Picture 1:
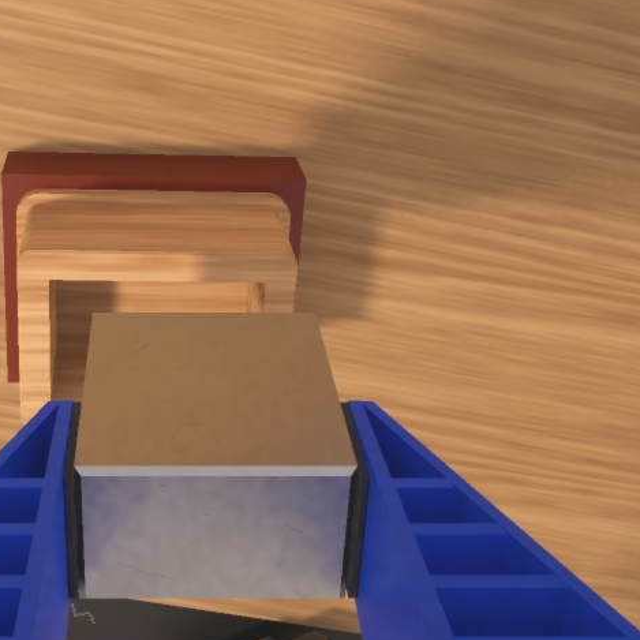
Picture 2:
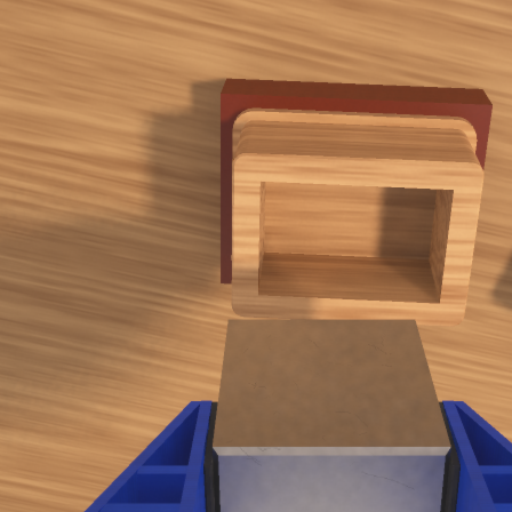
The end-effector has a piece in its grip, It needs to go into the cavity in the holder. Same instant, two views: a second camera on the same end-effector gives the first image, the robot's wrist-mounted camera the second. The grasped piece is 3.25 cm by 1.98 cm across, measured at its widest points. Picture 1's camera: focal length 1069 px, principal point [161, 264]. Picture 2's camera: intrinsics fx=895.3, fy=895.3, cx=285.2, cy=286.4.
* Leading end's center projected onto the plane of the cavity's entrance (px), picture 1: [190, 286]
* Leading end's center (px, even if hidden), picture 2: [320, 366]
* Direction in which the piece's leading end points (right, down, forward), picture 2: [0.00, -0.43, 0.90]
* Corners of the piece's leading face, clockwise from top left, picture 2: [233, 321], [409, 321], [403, 409], [235, 409]

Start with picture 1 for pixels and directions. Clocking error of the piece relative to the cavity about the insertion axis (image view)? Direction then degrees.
CCW 2 deg

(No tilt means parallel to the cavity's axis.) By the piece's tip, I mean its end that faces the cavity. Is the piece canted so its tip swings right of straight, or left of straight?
Right

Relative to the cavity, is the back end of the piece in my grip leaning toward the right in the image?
No

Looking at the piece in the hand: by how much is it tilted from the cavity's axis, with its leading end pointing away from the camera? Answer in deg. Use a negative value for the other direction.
-1
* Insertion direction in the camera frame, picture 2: [0.04, -0.45, 0.89]
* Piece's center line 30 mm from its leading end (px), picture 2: [327, 469]

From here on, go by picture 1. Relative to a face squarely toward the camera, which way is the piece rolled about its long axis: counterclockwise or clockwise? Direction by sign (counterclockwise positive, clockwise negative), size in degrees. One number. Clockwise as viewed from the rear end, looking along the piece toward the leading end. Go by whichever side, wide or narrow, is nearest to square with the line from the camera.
-4
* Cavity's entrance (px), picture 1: [155, 344]
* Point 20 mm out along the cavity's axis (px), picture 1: [159, 403]

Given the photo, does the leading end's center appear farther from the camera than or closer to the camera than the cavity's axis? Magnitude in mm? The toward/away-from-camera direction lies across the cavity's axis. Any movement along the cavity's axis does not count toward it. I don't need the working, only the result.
Closer, 11 mm

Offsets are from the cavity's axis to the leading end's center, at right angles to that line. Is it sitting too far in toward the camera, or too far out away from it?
Too far in toward the camera
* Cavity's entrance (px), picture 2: [352, 244]
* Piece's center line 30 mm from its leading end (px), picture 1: [210, 491]
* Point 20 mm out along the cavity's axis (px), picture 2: [355, 289]
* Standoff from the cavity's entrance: 28 mm
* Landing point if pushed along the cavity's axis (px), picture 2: [320, 293]
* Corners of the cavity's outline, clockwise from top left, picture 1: [49, 279], [265, 282], [255, 405], [50, 404]
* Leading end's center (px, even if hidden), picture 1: [202, 367]
